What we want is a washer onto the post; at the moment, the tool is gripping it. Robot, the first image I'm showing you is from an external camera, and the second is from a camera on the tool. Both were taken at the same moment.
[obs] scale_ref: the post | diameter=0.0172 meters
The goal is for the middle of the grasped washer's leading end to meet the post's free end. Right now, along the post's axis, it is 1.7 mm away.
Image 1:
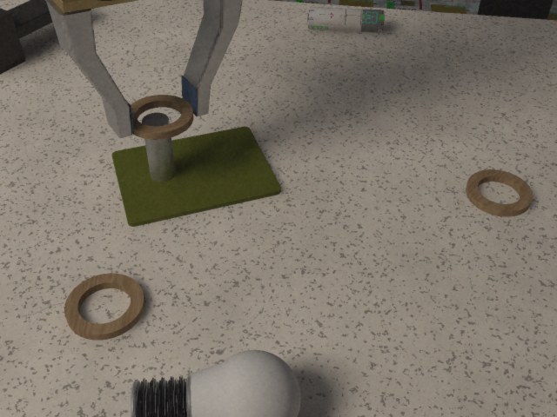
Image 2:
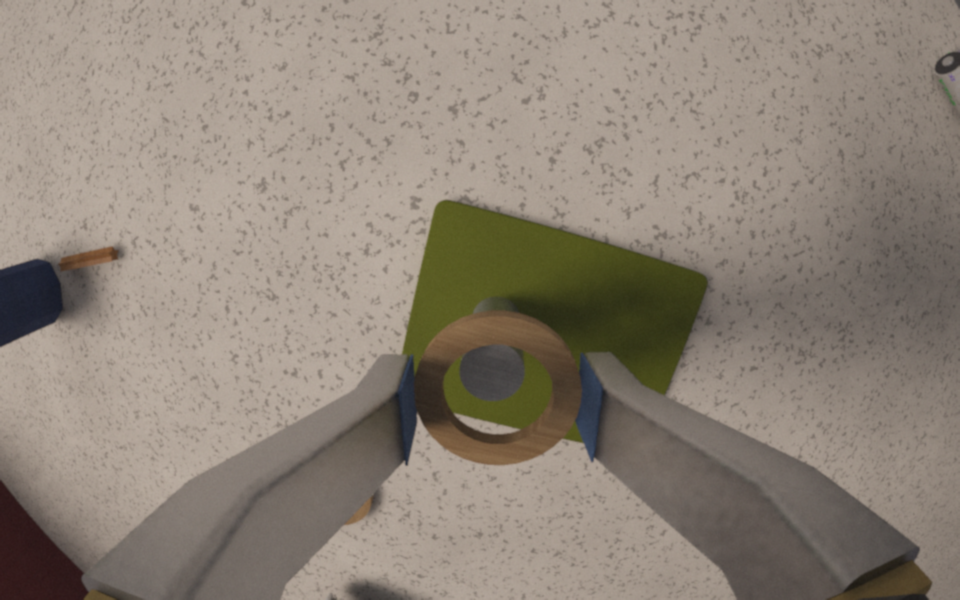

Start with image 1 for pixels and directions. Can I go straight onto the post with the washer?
Yes. It's lined up and straight, so slide it straight on.
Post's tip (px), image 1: [155, 120]
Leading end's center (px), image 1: [159, 119]
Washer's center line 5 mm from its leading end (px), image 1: [158, 113]
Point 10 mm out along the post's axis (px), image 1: [153, 106]
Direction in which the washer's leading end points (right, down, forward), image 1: [-0.01, 0.75, 0.66]
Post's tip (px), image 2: [491, 372]
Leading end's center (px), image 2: [497, 388]
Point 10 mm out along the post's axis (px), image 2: [490, 389]
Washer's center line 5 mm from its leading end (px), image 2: [497, 396]
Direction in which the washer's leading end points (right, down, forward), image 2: [0.06, -0.27, 0.96]
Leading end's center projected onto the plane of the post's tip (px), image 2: [497, 385]
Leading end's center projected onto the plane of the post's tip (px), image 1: [160, 122]
